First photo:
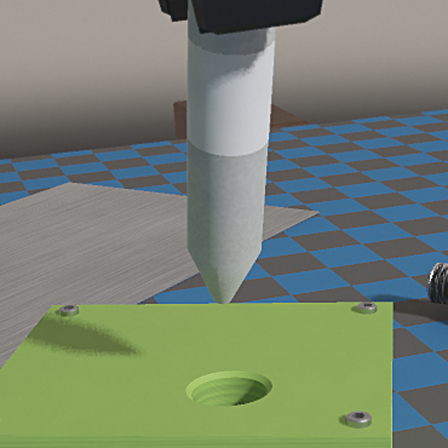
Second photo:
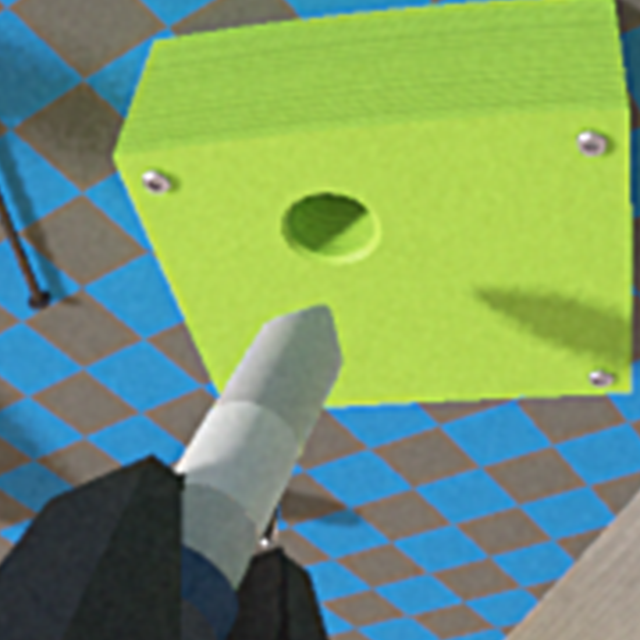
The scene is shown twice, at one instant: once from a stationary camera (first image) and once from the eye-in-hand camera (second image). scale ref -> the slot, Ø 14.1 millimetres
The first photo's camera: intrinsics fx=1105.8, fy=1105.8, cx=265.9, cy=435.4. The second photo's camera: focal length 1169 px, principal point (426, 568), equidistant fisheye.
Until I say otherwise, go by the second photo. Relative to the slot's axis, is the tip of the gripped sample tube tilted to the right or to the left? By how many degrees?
13° right

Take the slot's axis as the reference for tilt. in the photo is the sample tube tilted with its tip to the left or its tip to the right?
right

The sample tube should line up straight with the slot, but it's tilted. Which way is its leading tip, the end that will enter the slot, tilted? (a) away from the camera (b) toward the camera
a

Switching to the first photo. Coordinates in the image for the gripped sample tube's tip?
(222, 298)

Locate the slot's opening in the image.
(229, 387)

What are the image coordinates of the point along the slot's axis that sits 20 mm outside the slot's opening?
(221, 284)

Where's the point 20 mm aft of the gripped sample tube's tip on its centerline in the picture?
(225, 203)

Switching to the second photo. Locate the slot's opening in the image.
(330, 229)

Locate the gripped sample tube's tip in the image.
(322, 312)

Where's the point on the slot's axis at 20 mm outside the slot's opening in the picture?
(318, 323)

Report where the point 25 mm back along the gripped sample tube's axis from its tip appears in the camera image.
(269, 408)

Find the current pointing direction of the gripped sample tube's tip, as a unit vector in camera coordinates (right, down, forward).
[0.21, -0.68, 0.71]

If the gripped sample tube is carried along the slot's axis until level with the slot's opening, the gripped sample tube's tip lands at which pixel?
(332, 232)

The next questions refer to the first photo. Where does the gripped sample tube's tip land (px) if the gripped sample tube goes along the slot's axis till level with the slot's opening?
(228, 386)

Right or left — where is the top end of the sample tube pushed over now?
It is pushed over to the right.

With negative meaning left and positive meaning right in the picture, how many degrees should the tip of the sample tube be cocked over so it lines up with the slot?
5°
